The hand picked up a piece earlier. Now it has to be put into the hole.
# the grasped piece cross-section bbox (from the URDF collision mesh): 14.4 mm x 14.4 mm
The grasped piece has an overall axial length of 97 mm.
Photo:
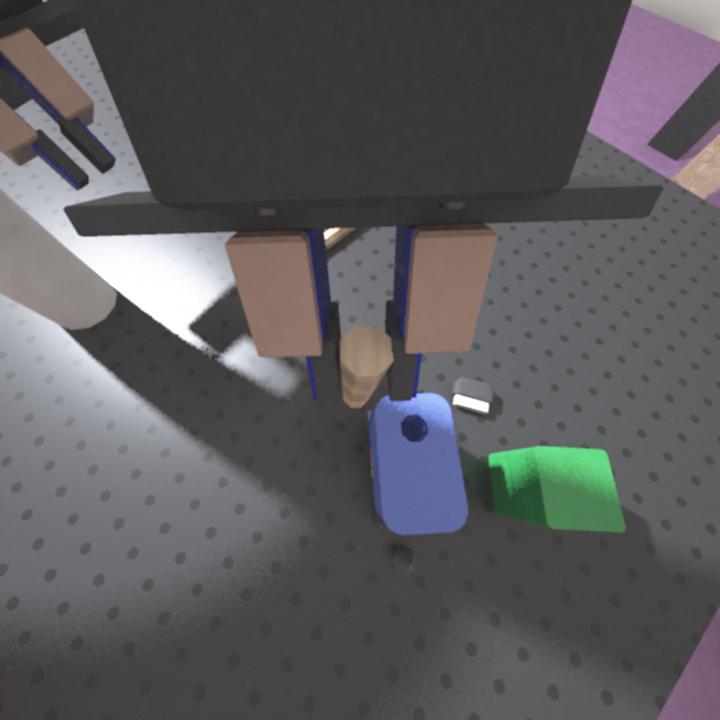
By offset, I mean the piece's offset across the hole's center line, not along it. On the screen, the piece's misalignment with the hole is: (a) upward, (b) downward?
(a) upward
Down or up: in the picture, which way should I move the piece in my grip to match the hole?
down
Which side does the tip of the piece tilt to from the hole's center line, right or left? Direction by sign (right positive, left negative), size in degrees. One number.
-1
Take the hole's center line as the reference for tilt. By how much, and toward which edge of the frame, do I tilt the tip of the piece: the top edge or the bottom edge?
8° toward the bottom edge
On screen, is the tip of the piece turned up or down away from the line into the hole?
up
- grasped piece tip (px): (355, 395)
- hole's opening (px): (414, 428)
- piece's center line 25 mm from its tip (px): (357, 388)
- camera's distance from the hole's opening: 18.6 cm
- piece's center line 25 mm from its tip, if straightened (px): (356, 382)
